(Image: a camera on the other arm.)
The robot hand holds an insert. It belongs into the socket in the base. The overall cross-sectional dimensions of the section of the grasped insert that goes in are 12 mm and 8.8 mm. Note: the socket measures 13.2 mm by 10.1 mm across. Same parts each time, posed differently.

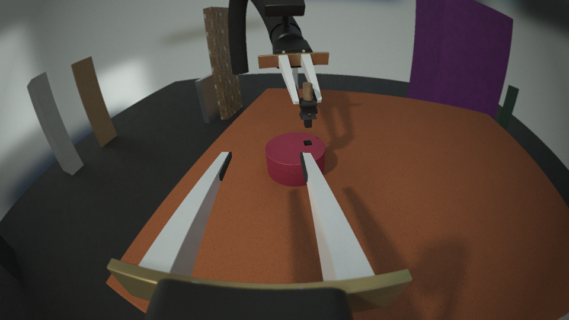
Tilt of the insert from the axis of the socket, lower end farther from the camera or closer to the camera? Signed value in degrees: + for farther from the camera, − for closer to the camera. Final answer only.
-5

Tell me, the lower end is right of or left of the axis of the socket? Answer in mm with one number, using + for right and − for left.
0.0

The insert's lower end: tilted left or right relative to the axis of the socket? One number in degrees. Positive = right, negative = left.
0

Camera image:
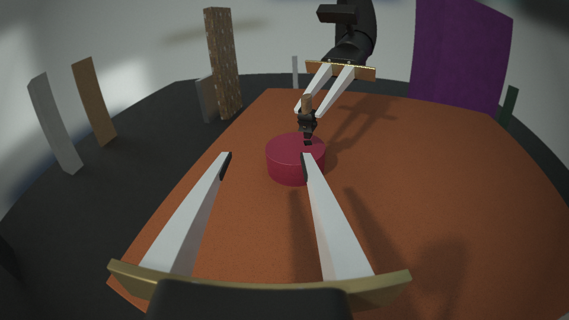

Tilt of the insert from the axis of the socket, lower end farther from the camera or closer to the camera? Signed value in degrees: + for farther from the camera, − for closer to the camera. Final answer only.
1

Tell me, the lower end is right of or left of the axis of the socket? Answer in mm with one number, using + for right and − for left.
0.6

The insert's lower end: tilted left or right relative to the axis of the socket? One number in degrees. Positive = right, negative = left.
2

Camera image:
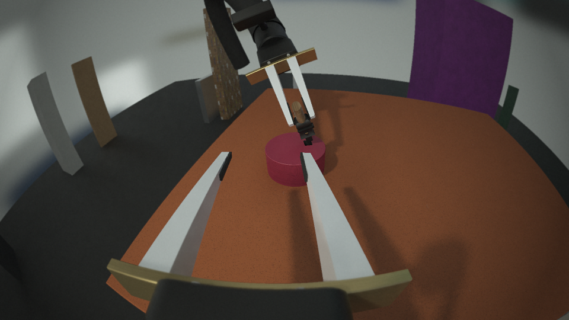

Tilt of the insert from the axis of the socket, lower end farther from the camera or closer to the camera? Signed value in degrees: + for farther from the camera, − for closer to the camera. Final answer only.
12

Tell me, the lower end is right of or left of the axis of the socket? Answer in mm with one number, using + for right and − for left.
1.9

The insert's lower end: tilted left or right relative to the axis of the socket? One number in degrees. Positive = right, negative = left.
16

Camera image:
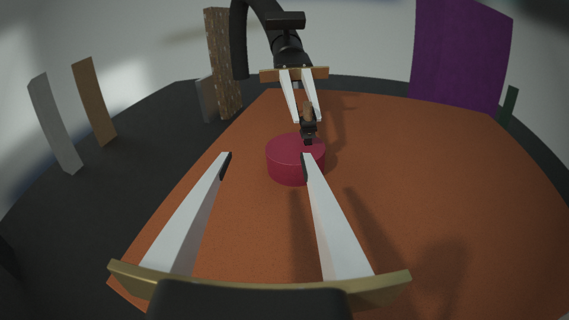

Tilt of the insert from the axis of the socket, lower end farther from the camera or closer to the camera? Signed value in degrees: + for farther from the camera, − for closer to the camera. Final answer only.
0

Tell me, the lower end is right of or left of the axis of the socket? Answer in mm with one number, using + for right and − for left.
0.0

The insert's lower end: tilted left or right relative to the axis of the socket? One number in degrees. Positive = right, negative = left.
0

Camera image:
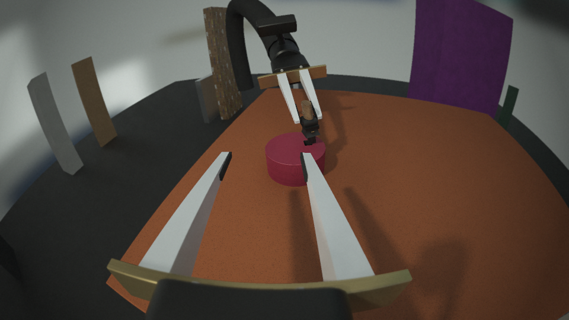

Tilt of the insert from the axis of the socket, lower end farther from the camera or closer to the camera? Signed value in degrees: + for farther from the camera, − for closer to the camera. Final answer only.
-1

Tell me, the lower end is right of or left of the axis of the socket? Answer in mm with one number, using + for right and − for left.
5.5

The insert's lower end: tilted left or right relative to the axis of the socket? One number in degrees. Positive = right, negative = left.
8

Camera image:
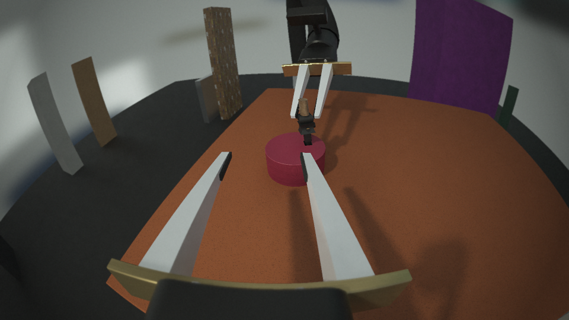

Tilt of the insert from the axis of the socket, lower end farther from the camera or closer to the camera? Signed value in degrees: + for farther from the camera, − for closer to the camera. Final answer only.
-9

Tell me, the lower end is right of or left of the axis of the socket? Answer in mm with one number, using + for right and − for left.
0.0

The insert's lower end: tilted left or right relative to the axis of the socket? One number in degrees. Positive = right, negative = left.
6

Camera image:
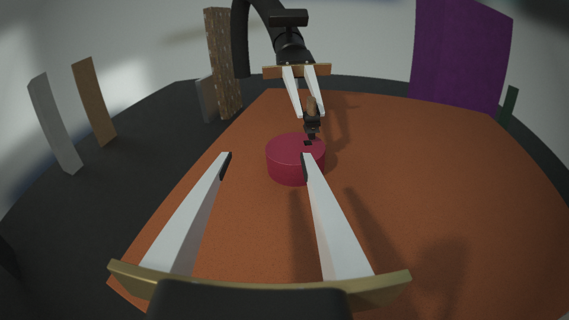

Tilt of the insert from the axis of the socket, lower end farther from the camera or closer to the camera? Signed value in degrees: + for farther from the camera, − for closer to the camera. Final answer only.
0

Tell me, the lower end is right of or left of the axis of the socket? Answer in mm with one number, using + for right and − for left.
4.7

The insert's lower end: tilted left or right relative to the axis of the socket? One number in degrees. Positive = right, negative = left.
0

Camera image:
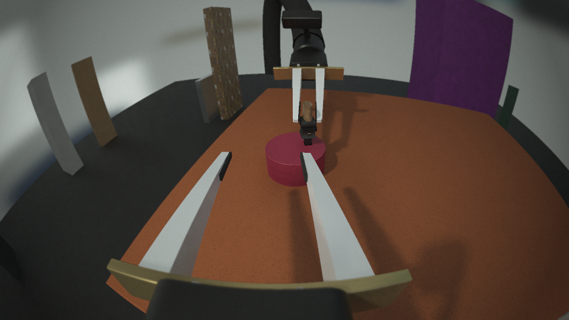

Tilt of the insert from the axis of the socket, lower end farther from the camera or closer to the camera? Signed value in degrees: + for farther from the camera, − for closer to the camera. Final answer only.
0

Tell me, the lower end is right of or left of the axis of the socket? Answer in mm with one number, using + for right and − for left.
-0.3

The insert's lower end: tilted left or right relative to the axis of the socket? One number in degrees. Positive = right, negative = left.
0
